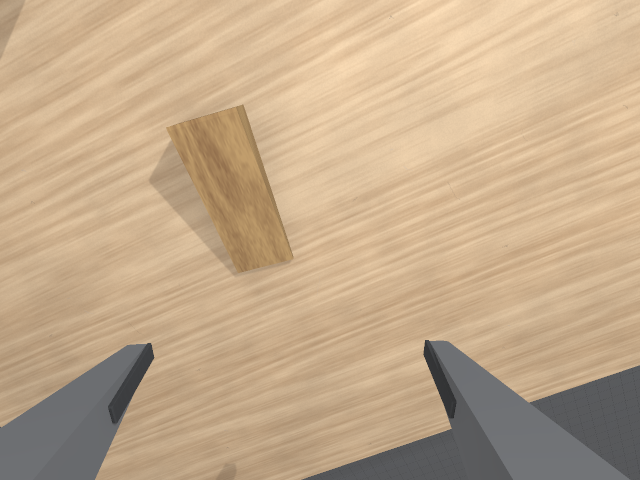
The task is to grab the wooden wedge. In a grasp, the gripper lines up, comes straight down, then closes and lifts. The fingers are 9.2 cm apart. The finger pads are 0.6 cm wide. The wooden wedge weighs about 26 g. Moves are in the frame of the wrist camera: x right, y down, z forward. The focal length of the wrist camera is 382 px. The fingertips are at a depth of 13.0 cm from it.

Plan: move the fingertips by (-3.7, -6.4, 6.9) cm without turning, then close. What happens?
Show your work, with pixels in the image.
Open fingertips: (139, 187) and (317, 186)
Their height above the table: 2.4 cm
Way in: clear.
Between the pads: nothing. They close 0.7 cm short of it.
Answer: The fingers miss it, and close on air.
